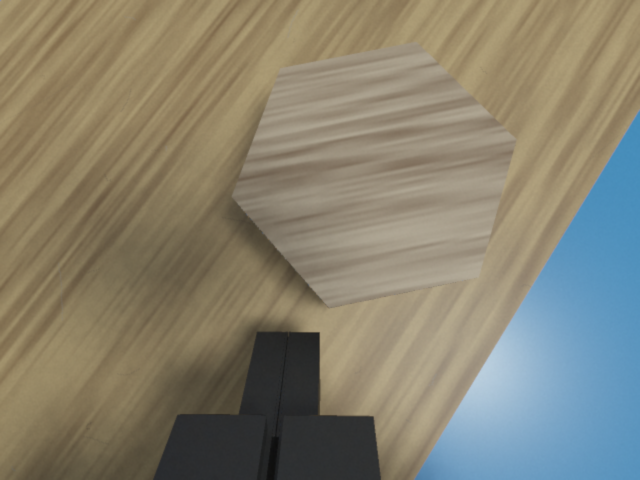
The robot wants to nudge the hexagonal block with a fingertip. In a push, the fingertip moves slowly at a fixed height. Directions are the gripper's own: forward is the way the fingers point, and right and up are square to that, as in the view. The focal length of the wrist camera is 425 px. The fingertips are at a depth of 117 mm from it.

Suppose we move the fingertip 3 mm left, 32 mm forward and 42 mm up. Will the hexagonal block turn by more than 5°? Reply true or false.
true

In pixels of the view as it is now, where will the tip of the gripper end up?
(282, 181)

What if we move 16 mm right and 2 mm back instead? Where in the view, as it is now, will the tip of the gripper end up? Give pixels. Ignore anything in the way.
(347, 369)
